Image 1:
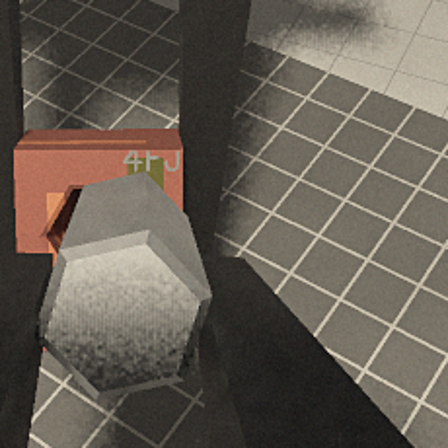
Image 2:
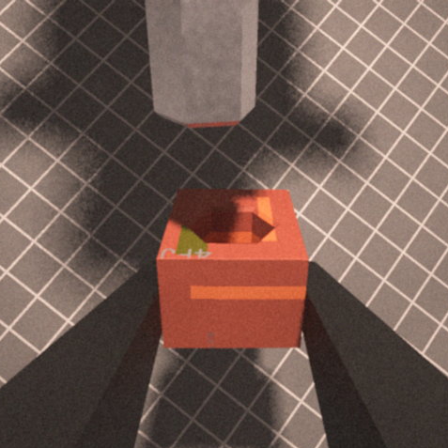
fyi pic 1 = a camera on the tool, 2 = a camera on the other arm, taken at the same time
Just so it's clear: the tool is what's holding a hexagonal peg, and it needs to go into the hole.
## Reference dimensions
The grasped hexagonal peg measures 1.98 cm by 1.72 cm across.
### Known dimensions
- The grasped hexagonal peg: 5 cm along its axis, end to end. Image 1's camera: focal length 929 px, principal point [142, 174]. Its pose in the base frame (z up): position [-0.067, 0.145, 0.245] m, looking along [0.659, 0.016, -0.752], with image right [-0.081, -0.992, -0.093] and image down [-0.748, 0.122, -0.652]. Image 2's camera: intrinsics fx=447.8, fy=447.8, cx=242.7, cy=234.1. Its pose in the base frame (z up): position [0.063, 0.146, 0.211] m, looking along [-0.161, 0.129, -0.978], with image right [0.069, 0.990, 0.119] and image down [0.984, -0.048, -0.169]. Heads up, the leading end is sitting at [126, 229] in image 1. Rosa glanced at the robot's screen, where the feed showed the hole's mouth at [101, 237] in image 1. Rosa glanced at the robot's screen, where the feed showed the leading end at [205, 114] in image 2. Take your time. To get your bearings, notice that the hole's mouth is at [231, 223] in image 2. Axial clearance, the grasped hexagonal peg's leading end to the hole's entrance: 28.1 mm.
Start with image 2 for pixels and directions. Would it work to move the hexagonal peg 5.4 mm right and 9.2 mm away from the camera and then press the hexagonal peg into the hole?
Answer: Not yet. Tilt the hexagonal peg's rear end 5 deg away from the camera, pivoting on its leading end. Twist it 13 deg clockwise, as seen from its rear end. Then make that move, and push it straight in.
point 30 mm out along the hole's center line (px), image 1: [95, 289]
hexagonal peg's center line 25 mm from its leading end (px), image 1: [125, 264]
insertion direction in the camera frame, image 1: [-0.01, -0.21, 0.98]
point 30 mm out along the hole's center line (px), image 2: [232, 96]
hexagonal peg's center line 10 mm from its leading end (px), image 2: [204, 61]
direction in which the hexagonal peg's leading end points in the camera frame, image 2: [-0.02, 0.85, 0.52]
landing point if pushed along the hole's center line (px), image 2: [208, 241]
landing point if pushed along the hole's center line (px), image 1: [127, 189]
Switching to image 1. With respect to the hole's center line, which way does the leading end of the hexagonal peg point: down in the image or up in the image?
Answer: down
